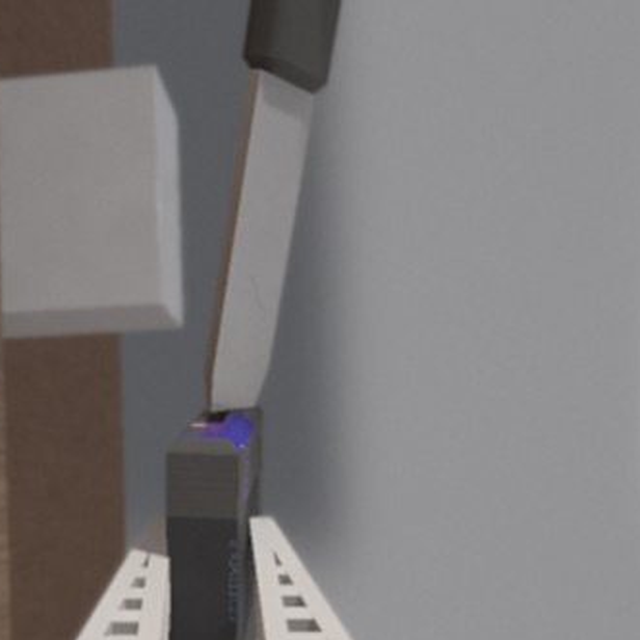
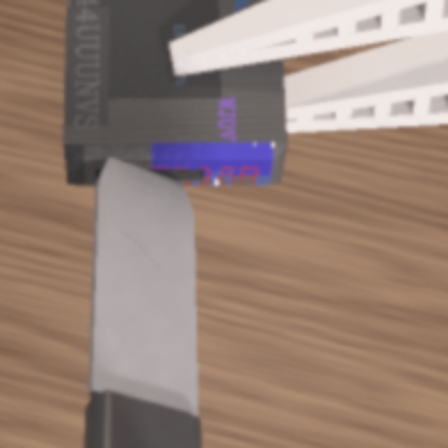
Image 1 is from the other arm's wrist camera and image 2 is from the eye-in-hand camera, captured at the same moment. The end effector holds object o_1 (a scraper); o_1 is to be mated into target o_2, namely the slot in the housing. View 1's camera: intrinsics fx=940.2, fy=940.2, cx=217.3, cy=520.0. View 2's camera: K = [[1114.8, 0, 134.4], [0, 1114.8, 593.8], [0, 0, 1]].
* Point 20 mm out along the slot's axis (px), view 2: [150, 256]
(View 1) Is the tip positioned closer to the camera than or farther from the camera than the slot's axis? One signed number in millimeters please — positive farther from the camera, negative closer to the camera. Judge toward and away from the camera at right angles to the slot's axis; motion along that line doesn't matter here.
0.6
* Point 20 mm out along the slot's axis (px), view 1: [221, 309]
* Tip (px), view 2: [145, 172]
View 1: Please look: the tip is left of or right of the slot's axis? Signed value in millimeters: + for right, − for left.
2.0
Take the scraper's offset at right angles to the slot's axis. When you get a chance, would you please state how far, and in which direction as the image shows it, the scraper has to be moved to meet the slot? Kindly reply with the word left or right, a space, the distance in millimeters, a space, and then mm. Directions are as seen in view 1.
left 2.0 mm
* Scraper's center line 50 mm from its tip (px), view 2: [144, 365]
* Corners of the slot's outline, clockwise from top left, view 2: [94, 169], [204, 168], [203, 180], [95, 180]
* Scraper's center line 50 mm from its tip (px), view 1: [274, 140]
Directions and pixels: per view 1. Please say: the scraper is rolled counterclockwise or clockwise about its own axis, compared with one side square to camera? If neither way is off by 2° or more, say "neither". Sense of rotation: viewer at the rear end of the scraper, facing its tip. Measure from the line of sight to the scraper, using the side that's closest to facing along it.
Clockwise
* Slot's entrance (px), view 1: [220, 412]
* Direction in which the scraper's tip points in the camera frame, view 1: [-0.16, 0.95, 0.29]
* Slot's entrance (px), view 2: [149, 174]
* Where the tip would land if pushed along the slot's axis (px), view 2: [145, 168]
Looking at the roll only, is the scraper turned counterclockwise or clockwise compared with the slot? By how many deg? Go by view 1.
Clockwise, 24°
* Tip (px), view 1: [231, 408]
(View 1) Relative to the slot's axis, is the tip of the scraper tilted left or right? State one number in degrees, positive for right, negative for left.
-9
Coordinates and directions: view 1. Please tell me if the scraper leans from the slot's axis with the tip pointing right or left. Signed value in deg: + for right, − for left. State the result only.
-9
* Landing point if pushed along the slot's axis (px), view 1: [231, 412]
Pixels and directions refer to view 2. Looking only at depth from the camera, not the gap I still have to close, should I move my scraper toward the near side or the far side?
Toward the far side.
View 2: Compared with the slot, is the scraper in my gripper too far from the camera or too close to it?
It's too close to the camera.
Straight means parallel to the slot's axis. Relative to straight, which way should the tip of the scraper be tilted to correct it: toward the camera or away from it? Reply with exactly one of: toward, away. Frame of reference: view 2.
toward
